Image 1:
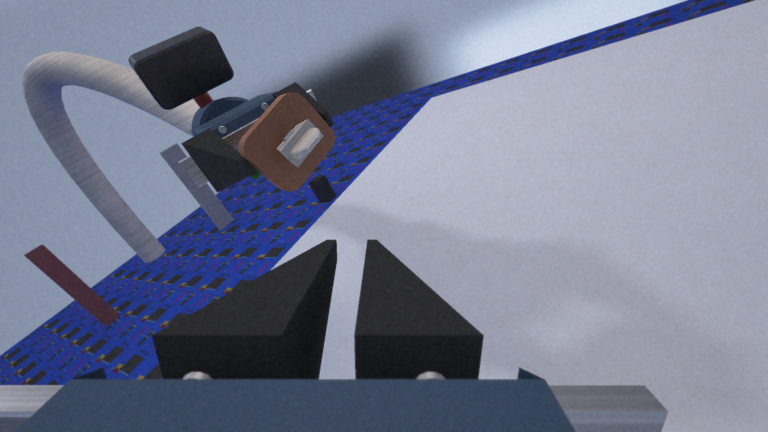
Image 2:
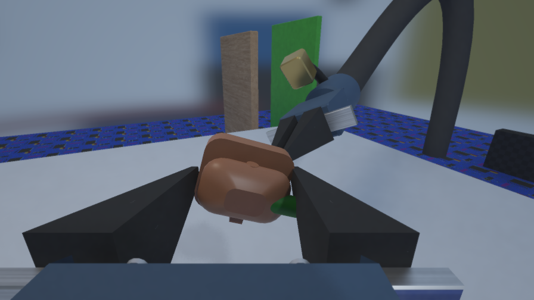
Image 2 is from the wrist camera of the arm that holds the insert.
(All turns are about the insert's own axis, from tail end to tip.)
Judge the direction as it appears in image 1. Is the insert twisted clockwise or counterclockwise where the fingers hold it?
Counterclockwise
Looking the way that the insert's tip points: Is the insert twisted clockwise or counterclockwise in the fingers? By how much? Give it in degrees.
Clockwise, 17°
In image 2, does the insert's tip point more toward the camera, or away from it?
Away
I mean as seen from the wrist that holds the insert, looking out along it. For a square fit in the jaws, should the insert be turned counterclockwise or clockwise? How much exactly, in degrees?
Counterclockwise, 17°
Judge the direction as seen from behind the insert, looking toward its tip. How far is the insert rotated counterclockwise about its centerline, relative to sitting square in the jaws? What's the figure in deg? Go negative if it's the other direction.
-17
